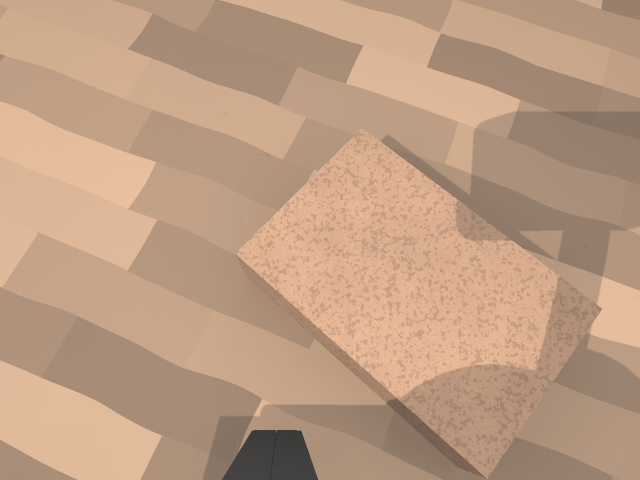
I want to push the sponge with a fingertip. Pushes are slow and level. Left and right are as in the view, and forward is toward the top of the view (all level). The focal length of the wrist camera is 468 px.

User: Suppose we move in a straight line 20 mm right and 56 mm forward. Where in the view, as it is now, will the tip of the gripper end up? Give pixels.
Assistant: (337, 264)

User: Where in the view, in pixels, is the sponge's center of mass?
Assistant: (408, 291)

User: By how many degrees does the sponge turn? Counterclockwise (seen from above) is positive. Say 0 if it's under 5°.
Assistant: -26
